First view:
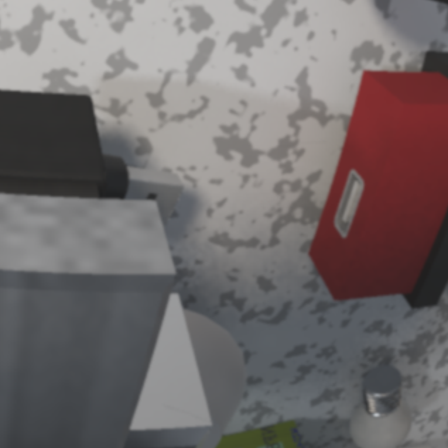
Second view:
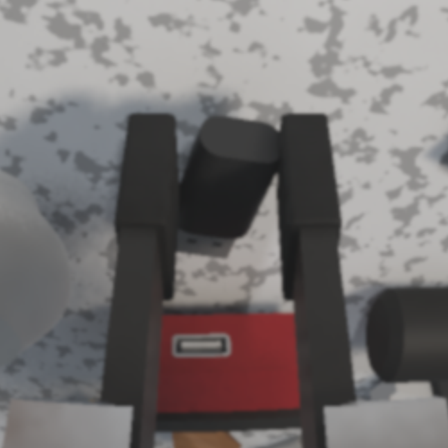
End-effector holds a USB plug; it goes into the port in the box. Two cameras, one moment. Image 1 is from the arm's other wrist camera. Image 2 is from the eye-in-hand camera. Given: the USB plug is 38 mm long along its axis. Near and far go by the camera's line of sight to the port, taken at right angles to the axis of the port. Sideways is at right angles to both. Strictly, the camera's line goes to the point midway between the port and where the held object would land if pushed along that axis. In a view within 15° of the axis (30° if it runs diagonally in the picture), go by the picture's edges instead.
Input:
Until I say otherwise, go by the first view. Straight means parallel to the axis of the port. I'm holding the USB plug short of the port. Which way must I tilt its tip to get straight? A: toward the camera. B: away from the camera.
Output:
A
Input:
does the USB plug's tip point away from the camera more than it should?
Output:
yes
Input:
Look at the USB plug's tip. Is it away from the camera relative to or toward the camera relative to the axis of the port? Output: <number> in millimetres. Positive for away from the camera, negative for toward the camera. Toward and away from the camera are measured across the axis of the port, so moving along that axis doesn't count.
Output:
0
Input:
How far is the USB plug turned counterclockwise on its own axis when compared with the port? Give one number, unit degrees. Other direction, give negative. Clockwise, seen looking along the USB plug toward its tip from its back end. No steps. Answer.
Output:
-2
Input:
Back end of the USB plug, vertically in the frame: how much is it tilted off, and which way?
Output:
4°, up
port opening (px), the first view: (348, 203)
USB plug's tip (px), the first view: (169, 204)
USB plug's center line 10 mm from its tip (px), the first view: (122, 198)
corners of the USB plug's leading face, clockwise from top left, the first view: (177, 172), (185, 186), (161, 235), (154, 221)
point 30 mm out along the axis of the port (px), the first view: (213, 205)
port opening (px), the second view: (201, 345)
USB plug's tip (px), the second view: (199, 247)
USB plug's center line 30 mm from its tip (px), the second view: (231, 166)
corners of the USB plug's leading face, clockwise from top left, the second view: (172, 234), (227, 241), (227, 259), (170, 252)
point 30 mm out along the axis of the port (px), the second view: (200, 272)
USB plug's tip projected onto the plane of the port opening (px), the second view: (201, 346)
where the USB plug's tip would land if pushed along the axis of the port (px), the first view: (348, 204)
